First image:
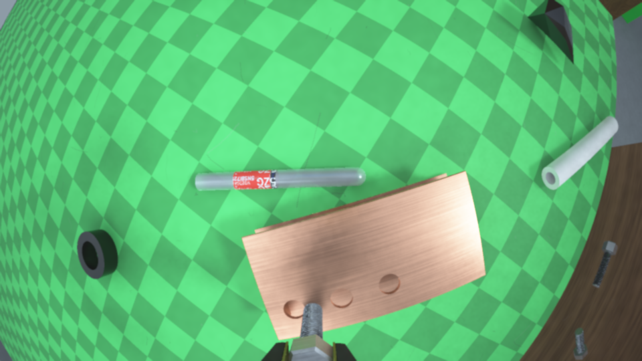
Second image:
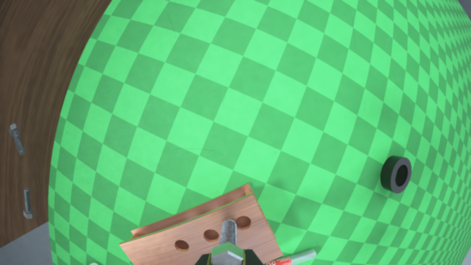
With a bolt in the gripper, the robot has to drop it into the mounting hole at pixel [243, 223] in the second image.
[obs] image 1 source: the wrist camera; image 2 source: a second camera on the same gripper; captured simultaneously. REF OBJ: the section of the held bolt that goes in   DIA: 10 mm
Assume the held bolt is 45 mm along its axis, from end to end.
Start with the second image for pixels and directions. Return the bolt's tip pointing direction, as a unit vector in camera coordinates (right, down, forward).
[0.00, 0.00, 1.00]
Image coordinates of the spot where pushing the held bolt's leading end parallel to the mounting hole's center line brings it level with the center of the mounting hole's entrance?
(229, 225)
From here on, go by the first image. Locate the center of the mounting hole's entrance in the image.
(294, 309)
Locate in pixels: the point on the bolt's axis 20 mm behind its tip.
(311, 331)
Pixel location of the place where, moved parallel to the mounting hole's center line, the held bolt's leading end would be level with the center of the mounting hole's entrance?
(313, 310)
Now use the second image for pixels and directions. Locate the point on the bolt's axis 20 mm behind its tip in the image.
(228, 240)
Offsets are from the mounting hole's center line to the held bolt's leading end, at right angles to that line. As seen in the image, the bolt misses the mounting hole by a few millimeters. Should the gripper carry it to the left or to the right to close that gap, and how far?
To the right, 9.6 mm
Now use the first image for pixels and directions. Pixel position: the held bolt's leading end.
(313, 310)
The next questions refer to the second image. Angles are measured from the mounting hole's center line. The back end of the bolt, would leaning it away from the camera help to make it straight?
Yes
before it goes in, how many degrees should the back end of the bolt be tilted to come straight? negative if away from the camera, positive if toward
-2°
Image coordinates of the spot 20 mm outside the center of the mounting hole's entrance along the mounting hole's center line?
(245, 238)
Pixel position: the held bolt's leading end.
(229, 225)
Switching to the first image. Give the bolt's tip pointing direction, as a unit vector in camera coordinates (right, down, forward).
[0.00, 0.00, 1.00]
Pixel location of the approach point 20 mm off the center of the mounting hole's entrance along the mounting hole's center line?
(288, 328)
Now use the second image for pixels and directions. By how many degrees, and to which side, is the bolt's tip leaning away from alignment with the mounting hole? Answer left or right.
2 degrees, right
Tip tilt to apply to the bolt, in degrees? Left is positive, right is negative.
+2°
